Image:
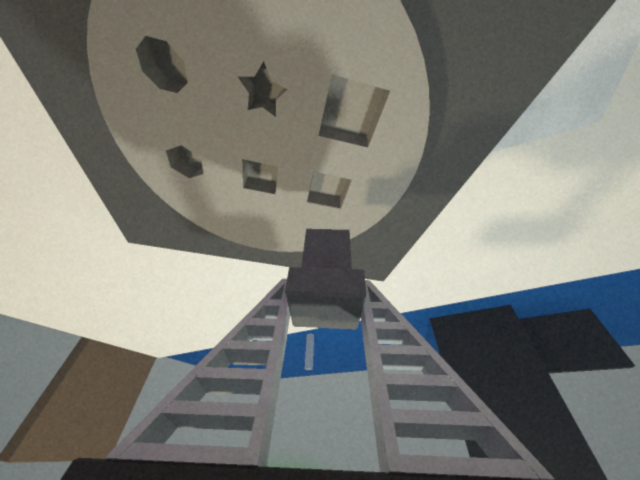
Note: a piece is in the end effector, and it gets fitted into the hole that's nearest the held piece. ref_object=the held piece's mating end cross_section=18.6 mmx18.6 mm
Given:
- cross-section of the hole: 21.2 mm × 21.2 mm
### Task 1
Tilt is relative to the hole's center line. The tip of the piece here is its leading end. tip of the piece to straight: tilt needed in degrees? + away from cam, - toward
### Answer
-2°
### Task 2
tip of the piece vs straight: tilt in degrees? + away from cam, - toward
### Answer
+2°
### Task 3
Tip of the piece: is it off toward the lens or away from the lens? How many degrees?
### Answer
Away from the lens, 2°
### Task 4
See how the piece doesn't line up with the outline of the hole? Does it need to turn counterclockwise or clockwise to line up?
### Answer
clockwise
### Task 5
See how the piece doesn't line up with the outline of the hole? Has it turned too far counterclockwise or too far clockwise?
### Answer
counterclockwise
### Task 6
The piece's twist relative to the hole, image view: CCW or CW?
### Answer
CCW
